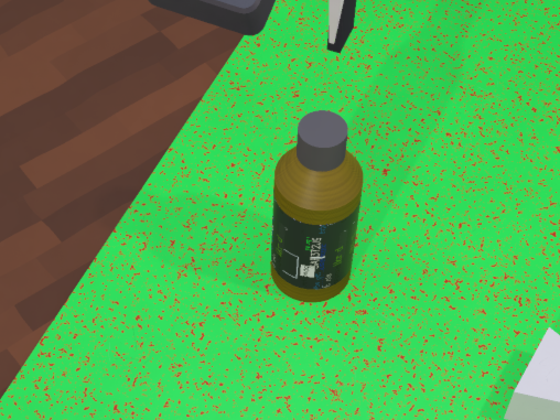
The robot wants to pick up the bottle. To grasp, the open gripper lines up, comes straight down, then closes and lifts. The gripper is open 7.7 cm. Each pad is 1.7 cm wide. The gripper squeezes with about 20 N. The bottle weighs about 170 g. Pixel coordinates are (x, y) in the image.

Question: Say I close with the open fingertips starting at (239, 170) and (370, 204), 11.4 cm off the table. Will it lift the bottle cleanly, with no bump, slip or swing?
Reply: No.
